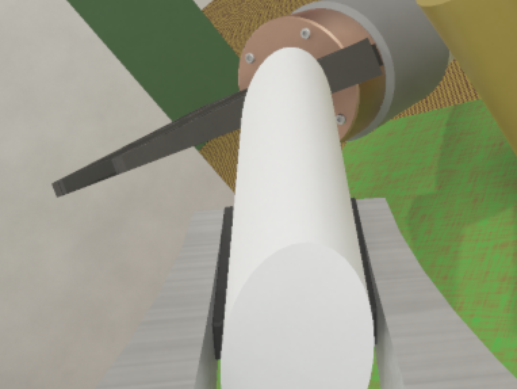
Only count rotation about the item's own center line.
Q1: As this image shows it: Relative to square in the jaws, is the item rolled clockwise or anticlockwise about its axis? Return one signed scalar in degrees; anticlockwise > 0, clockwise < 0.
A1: -5.3
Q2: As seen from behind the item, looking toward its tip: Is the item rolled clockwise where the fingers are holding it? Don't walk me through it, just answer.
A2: Yes
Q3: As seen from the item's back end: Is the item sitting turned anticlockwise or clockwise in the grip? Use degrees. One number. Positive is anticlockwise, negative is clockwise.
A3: -5.3
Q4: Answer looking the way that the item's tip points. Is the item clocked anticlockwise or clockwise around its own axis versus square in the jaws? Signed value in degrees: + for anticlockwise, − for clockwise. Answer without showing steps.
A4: -5.3
